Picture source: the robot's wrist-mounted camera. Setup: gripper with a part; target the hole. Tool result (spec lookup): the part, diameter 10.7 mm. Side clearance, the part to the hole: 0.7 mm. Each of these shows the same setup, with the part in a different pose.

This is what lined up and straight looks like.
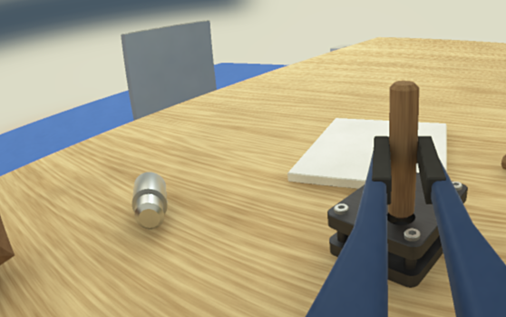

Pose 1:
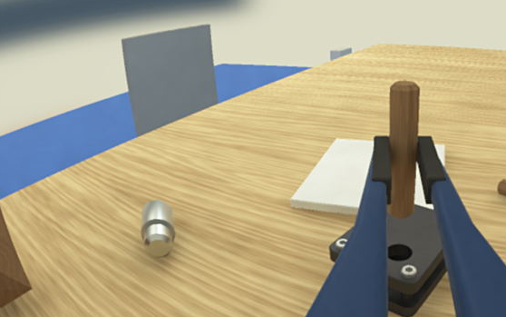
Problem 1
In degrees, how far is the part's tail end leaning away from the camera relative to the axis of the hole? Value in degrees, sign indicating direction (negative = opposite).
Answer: 0.0
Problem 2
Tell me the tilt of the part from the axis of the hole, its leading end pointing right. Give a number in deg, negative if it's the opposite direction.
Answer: -0.4
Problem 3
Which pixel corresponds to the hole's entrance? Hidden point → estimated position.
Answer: x=398, y=252

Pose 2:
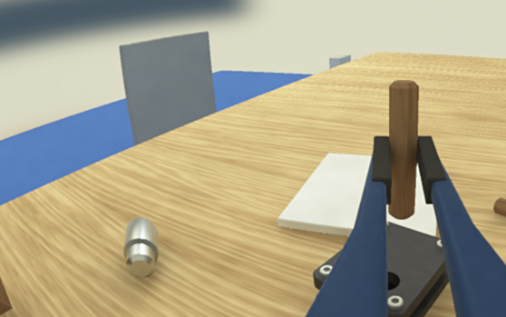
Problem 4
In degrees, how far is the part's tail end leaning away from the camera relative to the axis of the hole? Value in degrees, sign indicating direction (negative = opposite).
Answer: 2.4
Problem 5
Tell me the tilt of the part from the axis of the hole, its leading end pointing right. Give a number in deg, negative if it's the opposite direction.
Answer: 0.2
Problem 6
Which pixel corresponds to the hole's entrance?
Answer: x=385, y=280

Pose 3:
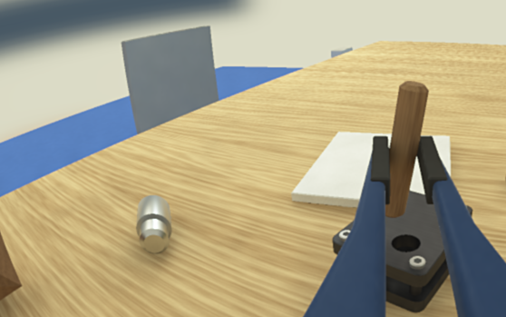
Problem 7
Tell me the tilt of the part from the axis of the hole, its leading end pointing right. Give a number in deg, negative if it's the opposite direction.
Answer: -9.2
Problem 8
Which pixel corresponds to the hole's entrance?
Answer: x=406, y=243

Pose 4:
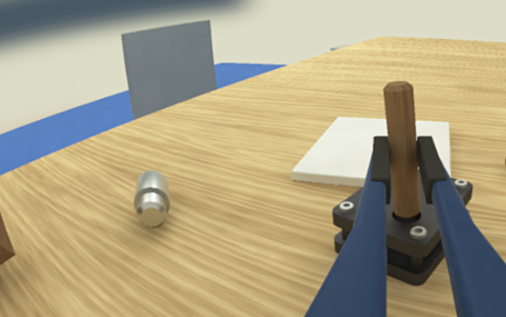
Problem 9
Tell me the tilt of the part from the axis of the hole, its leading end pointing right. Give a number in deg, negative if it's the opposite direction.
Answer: 5.2
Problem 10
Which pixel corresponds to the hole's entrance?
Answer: x=406, y=214
